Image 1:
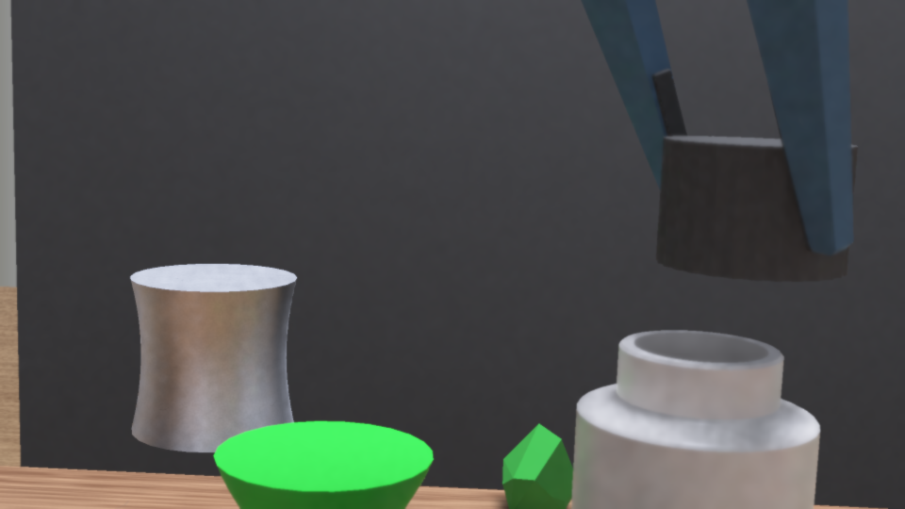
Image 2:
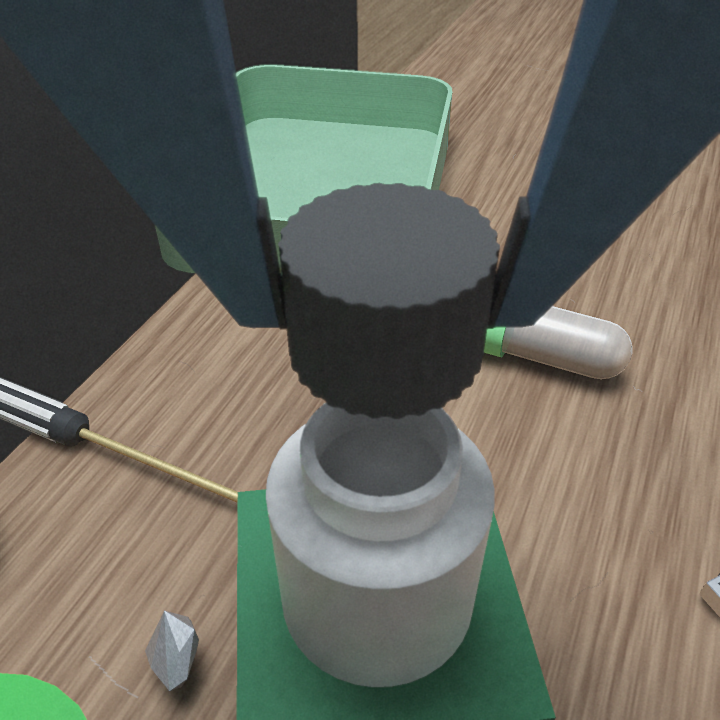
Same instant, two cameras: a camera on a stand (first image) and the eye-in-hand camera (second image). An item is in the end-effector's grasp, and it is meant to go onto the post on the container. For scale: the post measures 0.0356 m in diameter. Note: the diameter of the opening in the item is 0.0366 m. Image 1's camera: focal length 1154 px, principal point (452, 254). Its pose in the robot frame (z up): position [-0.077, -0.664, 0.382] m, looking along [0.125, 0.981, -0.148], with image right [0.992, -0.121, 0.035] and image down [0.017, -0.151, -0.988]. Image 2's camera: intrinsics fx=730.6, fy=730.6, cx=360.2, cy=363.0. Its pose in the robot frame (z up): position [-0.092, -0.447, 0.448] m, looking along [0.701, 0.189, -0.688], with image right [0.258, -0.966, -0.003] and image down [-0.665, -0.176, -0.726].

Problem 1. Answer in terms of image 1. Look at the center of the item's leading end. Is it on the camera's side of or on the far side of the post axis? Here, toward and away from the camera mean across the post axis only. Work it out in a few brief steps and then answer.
Image 1: leading end at (749, 265), post at (700, 346)
Image 2: leading end at (385, 347), post at (381, 441)
Let g be the gap along the axis, d the offset away from image 1's camera, and s the offset to the right in image 1
s ≈ 9.3 mm
In image 1 it looks 18.8 mm out along the axis: 0.98 g + 0.21 d = 18.8
In image 2 it looks 0.5 mm across the axis (right is positive): -0.83 d + 0.55 s = 0.5
Solving: g = 18.0 mm, d = 5.6 mm
=> Far side
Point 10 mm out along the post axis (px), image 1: (703, 302)
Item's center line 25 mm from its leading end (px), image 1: (758, 152)
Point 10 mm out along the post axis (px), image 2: (381, 410)
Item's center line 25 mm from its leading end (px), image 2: (388, 249)
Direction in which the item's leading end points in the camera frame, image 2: [0.00, 0.73, 0.69]
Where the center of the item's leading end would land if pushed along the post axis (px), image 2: (384, 405)
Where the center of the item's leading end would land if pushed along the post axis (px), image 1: (743, 345)
